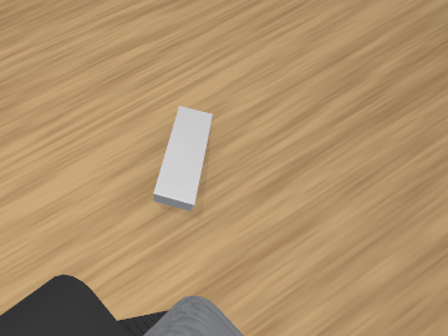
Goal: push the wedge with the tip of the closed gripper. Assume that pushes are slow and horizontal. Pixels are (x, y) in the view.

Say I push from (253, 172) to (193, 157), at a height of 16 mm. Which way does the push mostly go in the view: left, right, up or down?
left

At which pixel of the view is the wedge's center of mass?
(182, 166)

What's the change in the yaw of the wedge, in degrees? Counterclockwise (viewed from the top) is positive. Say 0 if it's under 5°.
20
